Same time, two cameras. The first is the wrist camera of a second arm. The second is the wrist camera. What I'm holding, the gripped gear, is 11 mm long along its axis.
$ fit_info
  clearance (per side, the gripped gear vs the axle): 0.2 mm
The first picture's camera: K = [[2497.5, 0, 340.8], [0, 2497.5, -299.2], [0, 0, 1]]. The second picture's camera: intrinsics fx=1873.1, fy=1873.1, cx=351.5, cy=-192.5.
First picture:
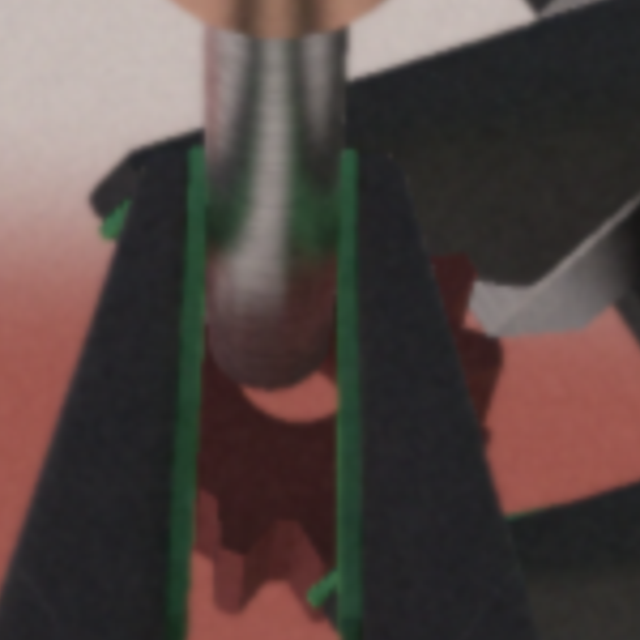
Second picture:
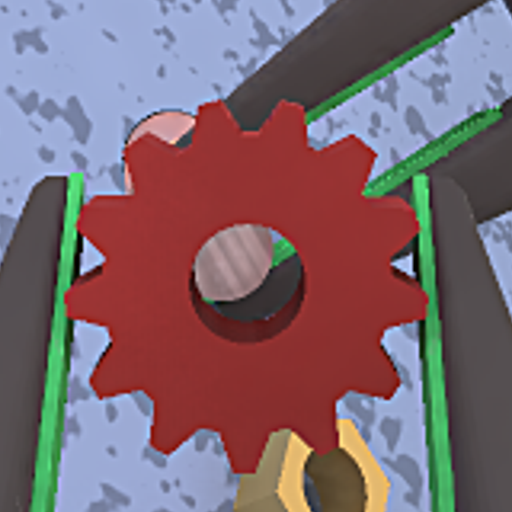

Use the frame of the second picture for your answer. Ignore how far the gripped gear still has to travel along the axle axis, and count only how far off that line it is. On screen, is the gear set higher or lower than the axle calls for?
lower
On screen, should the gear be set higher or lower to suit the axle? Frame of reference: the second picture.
higher
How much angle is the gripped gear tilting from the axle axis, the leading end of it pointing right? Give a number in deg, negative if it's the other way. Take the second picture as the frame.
4.0
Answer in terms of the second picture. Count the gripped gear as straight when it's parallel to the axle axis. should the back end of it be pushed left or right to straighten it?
right
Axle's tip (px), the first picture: (269, 333)
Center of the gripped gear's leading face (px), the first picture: (299, 356)
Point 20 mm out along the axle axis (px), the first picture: (266, 480)
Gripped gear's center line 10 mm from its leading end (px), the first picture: (290, 422)
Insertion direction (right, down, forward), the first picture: [0.03, -0.64, -0.76]
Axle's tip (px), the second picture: (223, 250)
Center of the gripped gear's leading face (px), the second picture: (247, 266)
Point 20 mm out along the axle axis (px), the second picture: (243, 283)
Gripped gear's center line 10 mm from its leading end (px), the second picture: (247, 283)
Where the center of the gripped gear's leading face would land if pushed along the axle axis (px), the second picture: (246, 264)
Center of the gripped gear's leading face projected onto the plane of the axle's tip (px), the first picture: (299, 348)
